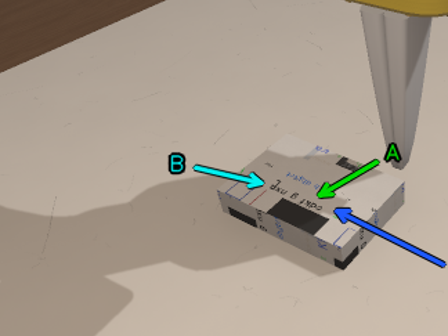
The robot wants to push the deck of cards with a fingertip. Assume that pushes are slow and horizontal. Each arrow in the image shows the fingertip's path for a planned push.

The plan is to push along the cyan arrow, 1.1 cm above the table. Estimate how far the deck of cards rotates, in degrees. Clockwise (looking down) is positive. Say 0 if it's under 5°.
0
